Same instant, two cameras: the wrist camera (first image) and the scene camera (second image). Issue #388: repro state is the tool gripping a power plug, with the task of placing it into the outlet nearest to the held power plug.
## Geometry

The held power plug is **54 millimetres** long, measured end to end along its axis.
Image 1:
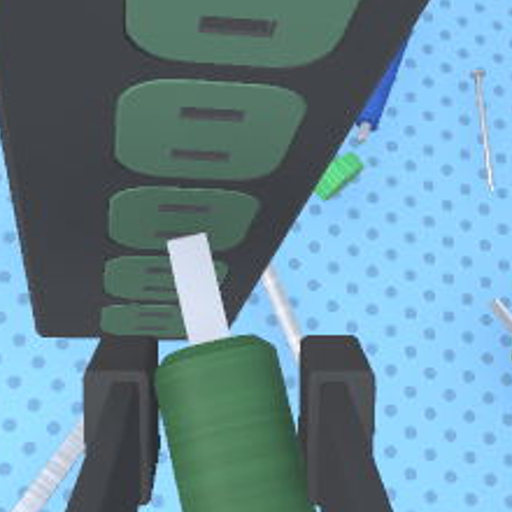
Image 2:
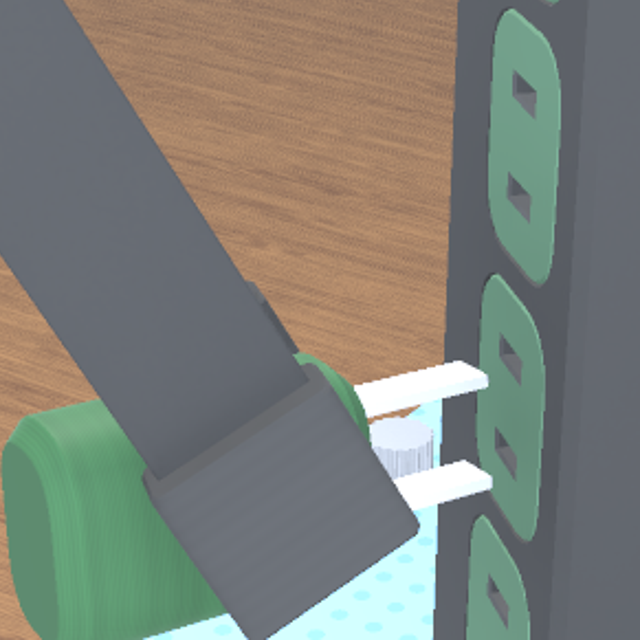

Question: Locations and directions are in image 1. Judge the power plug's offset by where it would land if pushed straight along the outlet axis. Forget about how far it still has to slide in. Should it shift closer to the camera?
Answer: Yes

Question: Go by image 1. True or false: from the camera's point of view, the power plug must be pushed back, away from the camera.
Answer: False

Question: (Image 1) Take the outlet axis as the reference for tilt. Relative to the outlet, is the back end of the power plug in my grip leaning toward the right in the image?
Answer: Yes

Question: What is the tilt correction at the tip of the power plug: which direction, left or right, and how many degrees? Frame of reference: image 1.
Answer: Right, 13°

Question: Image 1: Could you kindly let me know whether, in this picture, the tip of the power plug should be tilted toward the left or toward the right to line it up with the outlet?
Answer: The tip should be tilted toward the right.

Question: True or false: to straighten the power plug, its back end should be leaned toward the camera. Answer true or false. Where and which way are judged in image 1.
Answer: true

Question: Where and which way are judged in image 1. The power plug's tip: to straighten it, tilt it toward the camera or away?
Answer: Away, by 2°.

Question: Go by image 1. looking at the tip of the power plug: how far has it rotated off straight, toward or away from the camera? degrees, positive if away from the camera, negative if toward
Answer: -2°

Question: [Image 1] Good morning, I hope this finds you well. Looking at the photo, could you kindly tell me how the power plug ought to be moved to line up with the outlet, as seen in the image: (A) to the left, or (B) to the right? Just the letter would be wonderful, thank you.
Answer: A

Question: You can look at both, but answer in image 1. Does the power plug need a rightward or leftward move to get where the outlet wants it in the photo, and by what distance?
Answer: Leftward, 1 mm
